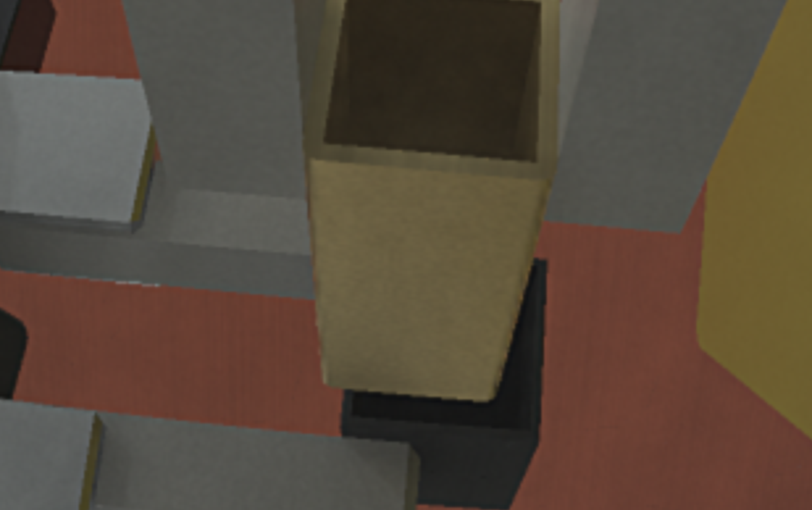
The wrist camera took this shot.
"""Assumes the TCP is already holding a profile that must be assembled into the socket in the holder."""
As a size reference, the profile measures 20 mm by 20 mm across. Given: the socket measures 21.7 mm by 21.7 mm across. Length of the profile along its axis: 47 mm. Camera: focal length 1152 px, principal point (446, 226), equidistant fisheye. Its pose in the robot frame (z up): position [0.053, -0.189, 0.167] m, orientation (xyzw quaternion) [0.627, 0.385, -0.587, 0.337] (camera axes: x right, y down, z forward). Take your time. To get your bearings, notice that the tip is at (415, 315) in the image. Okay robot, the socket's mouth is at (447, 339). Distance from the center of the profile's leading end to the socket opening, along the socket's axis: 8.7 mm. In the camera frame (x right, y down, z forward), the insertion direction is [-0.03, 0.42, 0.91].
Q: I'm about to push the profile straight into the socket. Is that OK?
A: No. Tilt the profile's tail end 5 degrees to the near side, pivoting on its tip. Move the profile 4.0 mm right. Then slide it straight in.
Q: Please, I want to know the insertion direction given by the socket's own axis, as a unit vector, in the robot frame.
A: [-0.06, -1.00, -0.05]
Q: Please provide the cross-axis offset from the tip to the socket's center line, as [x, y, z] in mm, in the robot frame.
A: [-0.1, 0.2, -4.0]
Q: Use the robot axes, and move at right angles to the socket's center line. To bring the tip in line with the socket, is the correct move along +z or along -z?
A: -z
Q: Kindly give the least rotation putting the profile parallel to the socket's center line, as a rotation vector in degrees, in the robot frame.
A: [2, 0, -5]
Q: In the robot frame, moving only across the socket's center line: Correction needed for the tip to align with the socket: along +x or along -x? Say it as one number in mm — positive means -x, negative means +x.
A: 0.1
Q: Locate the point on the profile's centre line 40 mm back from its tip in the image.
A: (433, 115)
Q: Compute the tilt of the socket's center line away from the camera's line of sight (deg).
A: 20 degrees
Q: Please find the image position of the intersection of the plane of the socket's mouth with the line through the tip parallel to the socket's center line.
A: (414, 340)
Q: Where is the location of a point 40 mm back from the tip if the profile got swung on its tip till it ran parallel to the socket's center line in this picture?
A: (420, 148)
